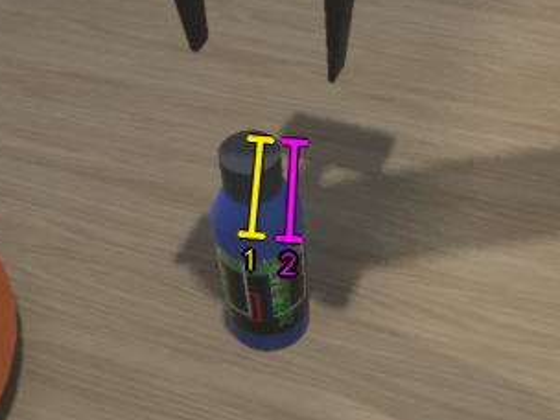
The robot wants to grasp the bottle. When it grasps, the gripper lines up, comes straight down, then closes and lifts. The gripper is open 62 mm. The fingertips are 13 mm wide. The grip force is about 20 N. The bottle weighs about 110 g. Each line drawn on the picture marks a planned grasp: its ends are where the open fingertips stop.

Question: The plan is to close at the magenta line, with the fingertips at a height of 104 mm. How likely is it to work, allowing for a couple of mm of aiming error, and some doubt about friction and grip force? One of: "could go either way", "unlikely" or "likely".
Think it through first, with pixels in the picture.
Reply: Open fingertips: (289, 239) and (294, 142)
Way in: clear.
The fingers overlap it by 23 mm from their tips.
They meet a corner or a slope.
That's too steep for friction to hold.
Answer: unlikely
